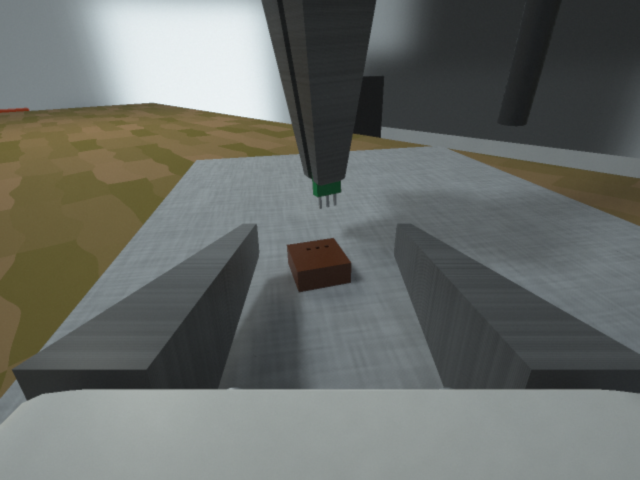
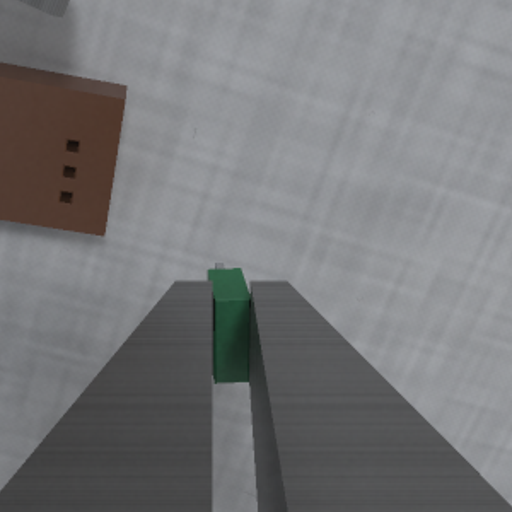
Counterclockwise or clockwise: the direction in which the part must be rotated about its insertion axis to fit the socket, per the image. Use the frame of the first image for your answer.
clockwise
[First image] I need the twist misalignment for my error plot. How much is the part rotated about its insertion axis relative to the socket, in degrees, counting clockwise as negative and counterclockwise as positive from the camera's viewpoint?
11°
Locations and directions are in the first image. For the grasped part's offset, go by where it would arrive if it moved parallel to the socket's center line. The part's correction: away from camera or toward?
Toward the camera.
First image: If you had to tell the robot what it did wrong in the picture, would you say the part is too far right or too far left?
I'd say it's too far right.
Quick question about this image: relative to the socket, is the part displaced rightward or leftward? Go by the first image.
It's displaced rightward.
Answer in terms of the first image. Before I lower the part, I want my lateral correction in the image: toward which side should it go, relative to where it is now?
The left.
